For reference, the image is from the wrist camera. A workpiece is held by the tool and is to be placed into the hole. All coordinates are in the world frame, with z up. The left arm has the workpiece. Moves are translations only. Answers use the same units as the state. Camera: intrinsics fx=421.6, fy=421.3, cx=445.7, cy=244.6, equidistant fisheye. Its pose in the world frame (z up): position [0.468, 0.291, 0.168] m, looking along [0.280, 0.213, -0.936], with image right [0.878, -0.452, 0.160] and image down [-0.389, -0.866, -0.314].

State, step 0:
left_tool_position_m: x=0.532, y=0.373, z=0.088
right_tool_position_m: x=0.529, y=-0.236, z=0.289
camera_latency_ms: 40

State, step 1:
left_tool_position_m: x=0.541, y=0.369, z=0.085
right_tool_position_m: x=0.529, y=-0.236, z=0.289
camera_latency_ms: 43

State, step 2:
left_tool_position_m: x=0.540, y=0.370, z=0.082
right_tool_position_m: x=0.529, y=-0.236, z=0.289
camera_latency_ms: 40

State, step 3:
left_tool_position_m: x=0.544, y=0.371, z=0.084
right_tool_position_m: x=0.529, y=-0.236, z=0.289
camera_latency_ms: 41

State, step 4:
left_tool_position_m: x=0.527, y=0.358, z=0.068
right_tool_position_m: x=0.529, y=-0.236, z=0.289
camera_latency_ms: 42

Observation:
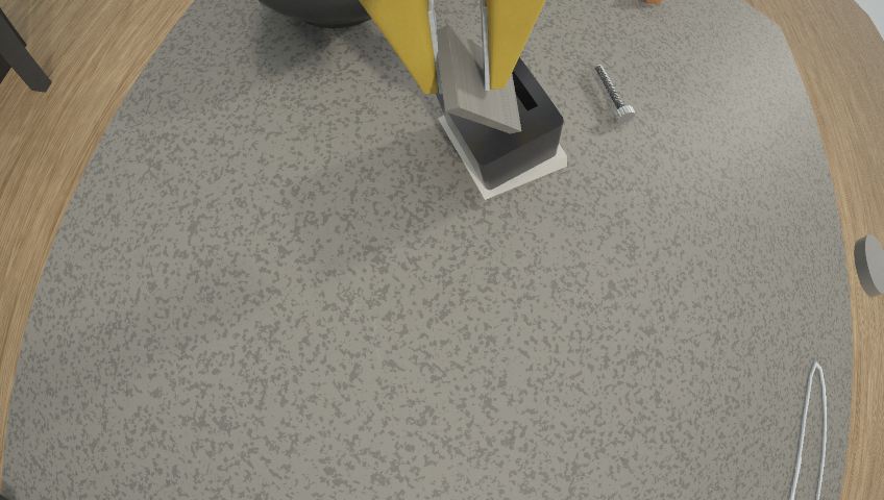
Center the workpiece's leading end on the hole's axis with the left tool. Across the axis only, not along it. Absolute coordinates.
x=0.535, y=0.368, z=0.071
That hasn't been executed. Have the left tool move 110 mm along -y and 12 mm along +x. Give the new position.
x=0.539, y=0.248, z=0.068
